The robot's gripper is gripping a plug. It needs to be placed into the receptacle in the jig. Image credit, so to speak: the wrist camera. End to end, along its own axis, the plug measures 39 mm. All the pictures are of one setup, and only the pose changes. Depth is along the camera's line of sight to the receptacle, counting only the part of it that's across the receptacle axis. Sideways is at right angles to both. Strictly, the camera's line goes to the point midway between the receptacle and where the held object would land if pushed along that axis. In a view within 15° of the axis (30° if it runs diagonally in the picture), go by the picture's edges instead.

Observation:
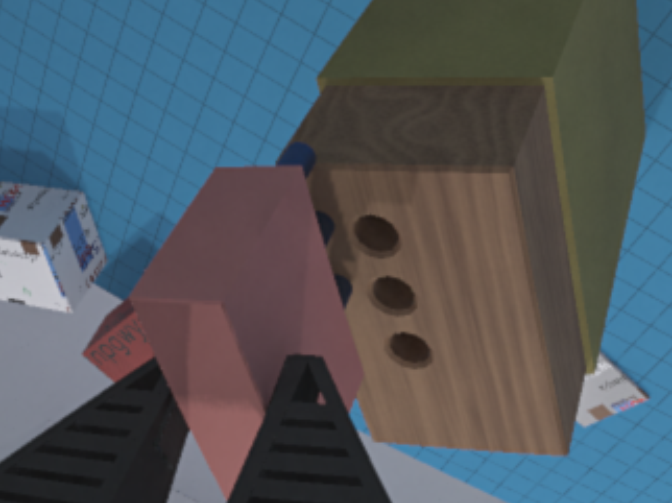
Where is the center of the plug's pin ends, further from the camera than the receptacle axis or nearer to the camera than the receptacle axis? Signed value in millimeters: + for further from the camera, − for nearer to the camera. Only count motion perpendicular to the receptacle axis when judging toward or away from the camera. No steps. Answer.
-8
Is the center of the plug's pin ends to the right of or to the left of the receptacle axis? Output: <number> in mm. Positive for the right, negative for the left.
-15
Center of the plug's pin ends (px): (320, 223)
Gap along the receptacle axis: 1 mm

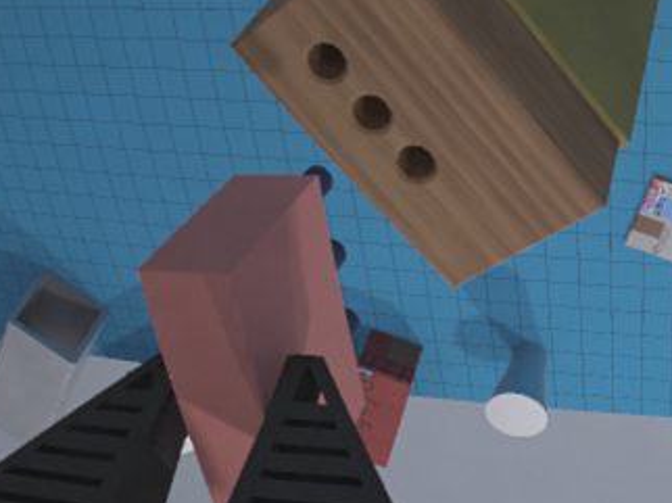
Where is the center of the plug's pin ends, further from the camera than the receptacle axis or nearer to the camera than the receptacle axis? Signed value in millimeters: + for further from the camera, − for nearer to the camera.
3
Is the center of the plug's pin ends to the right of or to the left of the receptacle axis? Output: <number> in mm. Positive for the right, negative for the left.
5
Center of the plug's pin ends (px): (332, 252)
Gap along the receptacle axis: 31 mm

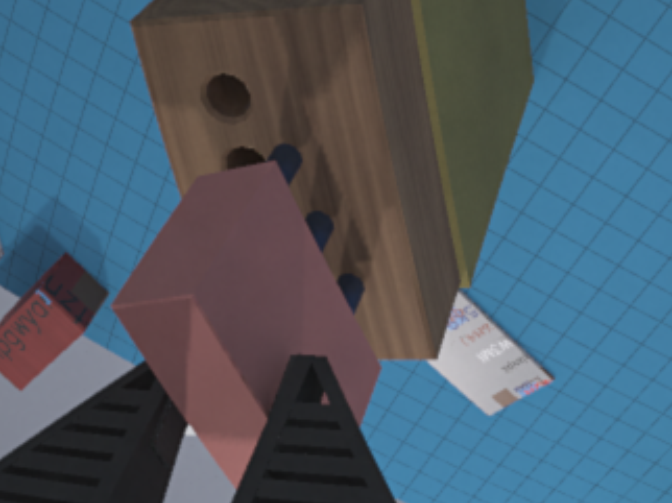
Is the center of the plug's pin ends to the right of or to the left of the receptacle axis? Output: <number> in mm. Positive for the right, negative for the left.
14
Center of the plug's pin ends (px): (319, 223)
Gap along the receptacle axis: 1 mm

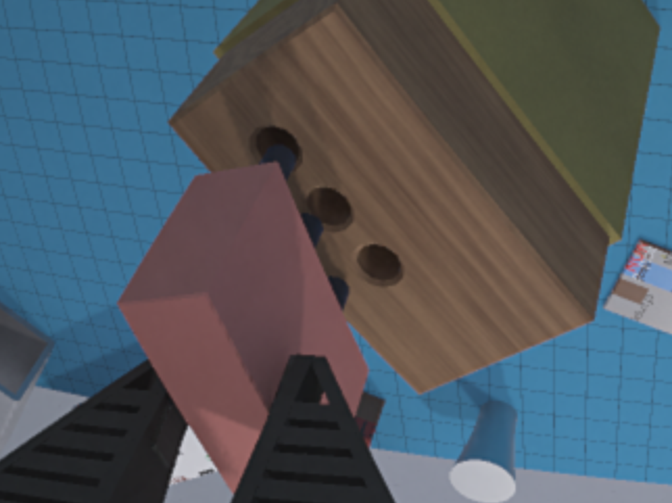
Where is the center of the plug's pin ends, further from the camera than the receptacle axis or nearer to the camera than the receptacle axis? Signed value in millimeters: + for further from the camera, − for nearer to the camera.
3
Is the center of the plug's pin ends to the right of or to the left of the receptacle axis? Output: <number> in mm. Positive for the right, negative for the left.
-1
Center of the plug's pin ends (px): (308, 225)
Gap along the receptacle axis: 1 mm

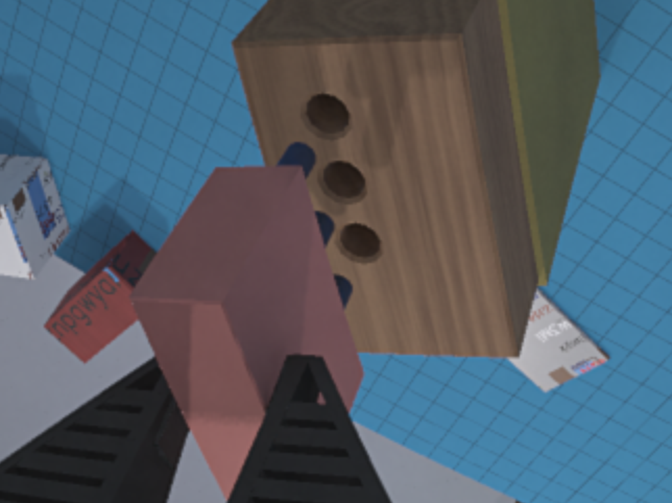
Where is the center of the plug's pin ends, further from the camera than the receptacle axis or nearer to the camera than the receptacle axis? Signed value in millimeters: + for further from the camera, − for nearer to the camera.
0
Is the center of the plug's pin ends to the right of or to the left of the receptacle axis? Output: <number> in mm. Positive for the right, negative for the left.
0
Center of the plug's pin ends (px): (320, 223)
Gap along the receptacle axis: 11 mm

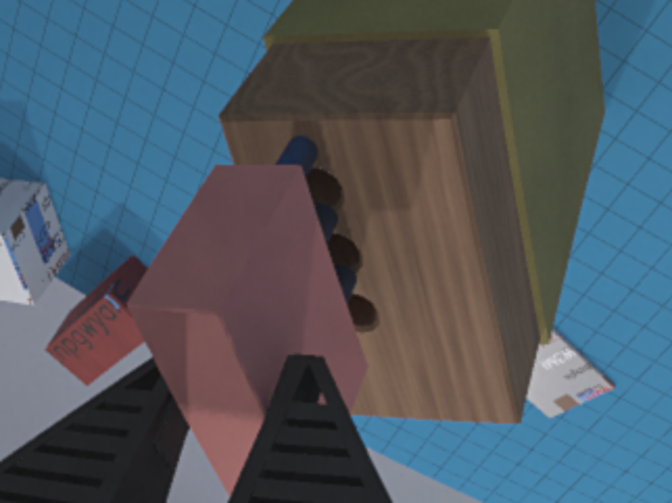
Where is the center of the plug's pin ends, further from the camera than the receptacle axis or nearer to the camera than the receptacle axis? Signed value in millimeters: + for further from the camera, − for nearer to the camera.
-7
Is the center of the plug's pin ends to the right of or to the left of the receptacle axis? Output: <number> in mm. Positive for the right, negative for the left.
-4
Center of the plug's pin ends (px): (323, 215)
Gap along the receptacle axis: 1 mm

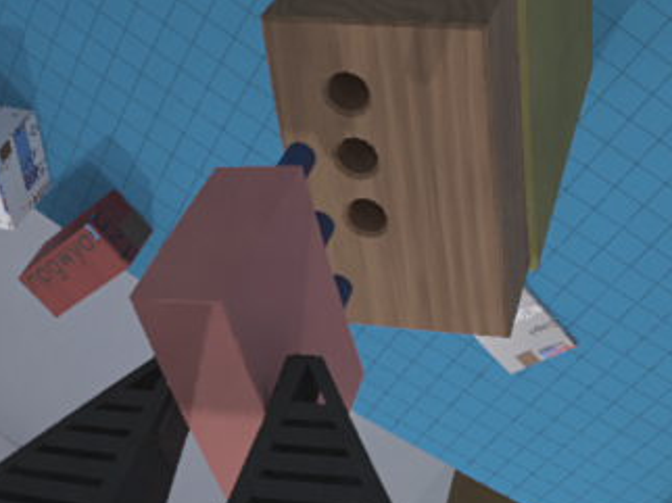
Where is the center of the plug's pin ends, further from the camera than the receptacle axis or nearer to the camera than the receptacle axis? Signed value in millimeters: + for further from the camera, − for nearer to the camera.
0
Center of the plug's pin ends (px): (320, 223)
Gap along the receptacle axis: 18 mm

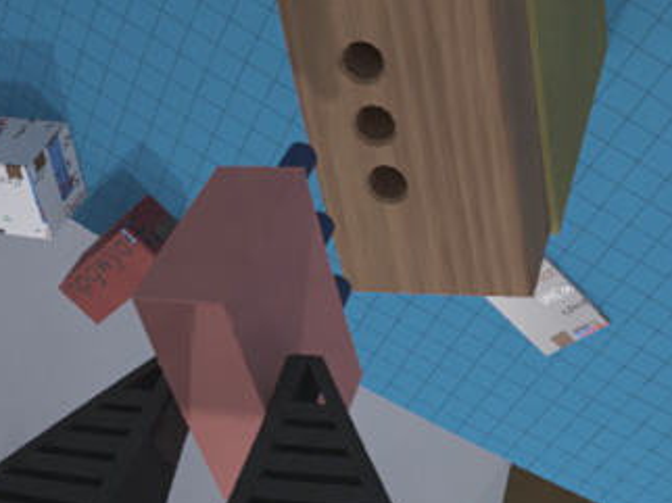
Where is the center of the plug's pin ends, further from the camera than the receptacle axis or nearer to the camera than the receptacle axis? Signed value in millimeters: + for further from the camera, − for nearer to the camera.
1
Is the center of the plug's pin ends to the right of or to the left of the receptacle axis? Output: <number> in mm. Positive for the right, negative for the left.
0
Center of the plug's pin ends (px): (320, 223)
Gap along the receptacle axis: 27 mm
